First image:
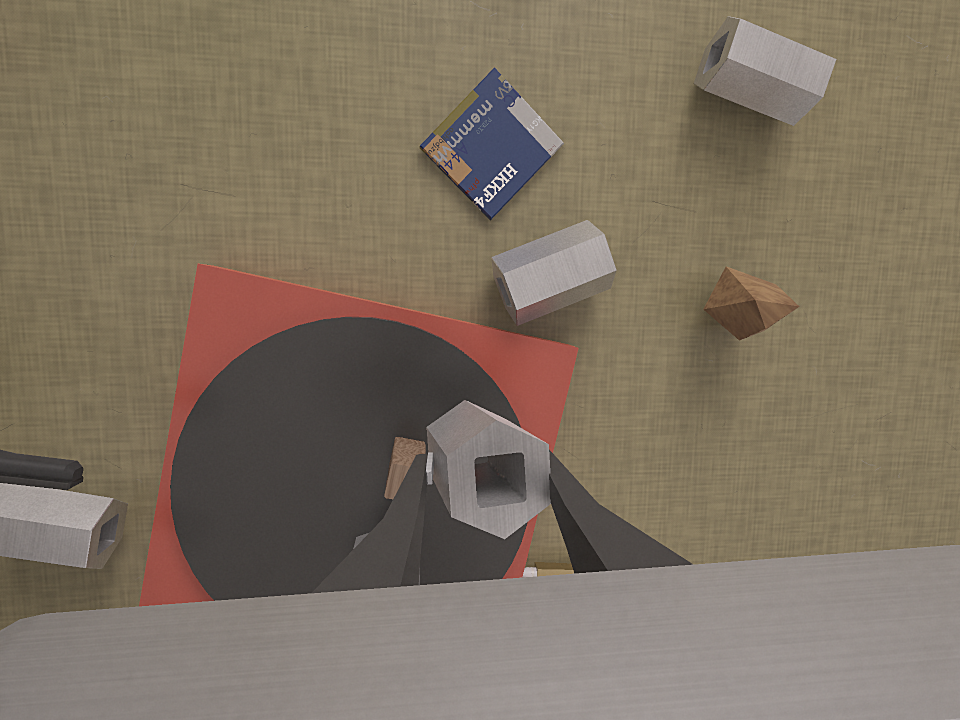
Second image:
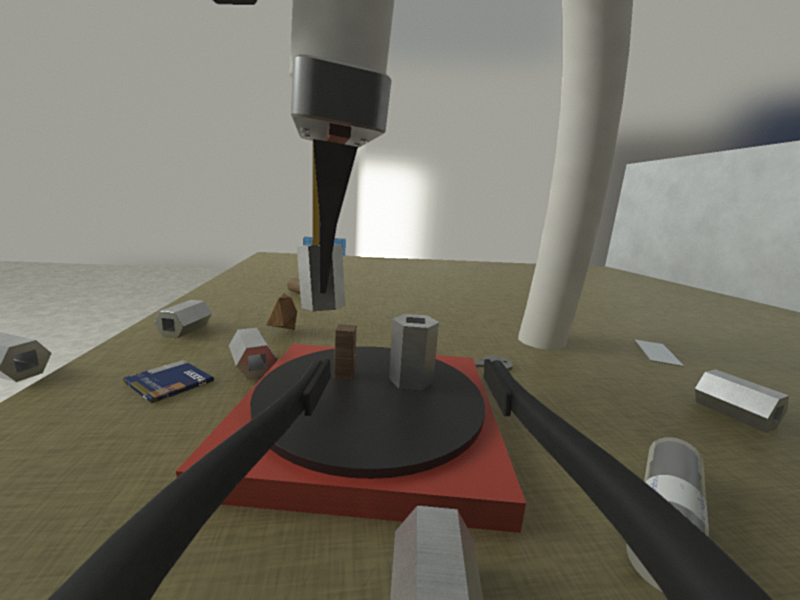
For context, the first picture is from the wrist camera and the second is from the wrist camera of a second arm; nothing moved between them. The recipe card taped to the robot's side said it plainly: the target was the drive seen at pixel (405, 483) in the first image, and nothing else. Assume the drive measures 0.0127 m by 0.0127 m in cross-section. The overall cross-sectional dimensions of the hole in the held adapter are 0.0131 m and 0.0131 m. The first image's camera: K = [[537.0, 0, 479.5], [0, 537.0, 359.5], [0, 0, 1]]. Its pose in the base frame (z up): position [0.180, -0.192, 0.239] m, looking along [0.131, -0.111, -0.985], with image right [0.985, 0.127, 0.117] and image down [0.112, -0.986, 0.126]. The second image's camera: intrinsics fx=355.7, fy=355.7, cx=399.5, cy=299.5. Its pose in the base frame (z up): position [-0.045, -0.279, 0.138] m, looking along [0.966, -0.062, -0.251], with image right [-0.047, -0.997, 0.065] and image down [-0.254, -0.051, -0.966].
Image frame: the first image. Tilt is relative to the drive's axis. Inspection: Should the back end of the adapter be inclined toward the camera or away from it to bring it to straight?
The back end should be inclined 4° away from the camera.
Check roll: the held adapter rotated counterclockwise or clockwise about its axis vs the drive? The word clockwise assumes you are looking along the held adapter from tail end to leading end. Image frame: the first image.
Counterclockwise
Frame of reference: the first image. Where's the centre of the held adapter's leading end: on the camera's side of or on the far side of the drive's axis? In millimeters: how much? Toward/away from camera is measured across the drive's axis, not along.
13 mm to the camera's side
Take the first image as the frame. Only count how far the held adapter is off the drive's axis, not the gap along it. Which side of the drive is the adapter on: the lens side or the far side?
the lens side
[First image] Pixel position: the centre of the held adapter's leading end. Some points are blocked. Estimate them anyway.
(467, 445)
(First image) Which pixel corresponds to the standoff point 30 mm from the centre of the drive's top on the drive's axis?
(403, 519)
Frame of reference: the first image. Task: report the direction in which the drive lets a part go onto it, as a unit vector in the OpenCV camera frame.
[-0.12, -0.13, 0.99]
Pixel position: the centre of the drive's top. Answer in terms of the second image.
(346, 327)
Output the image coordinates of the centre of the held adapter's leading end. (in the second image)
(323, 307)
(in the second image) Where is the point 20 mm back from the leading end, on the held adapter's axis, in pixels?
(321, 279)
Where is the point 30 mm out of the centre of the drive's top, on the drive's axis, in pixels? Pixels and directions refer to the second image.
(347, 284)
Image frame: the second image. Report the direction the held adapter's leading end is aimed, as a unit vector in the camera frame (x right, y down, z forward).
[0.03, 0.98, 0.17]
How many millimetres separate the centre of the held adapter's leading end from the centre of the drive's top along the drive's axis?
8 mm
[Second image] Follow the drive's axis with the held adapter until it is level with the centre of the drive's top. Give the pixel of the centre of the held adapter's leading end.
(323, 318)
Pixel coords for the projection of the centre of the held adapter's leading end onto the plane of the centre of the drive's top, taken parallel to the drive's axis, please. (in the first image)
(465, 438)
